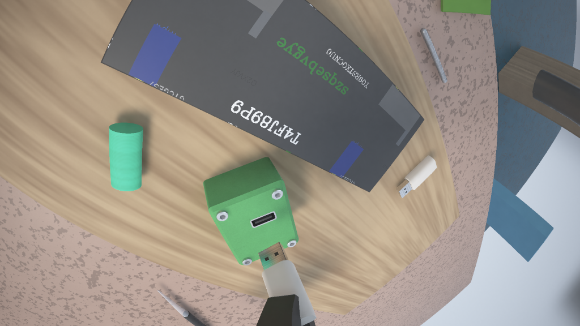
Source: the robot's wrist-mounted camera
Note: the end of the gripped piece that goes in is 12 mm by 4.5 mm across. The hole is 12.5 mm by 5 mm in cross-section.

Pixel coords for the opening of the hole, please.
(263,219)
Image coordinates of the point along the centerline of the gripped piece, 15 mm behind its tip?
(279,274)
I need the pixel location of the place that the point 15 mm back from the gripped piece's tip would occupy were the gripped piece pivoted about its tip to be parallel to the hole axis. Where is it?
(280,272)
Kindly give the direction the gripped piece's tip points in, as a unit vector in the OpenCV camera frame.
[-0.33, -0.57, 0.75]
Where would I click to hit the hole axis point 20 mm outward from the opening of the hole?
(276,247)
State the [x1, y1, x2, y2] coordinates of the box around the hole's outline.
[251, 212, 275, 227]
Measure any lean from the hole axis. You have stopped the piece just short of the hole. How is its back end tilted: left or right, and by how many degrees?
Left, 3°
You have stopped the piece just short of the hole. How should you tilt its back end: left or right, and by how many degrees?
Right, 3°
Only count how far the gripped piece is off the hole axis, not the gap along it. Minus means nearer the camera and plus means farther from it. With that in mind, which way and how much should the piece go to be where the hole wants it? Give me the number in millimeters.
-3.5 mm
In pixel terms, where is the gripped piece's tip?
(270,249)
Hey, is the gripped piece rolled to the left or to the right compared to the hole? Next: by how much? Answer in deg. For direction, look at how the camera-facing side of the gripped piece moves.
15° left
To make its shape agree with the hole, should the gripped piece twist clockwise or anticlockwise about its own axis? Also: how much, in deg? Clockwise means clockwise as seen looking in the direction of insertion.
15° clockwise
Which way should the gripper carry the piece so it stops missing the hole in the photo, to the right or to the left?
It should carry it to the right.
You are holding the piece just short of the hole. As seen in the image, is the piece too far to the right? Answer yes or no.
No
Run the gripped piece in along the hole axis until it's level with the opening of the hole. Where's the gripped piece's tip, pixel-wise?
(260,225)
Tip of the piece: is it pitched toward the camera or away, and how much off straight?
Toward, 3°
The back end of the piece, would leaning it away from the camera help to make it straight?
No
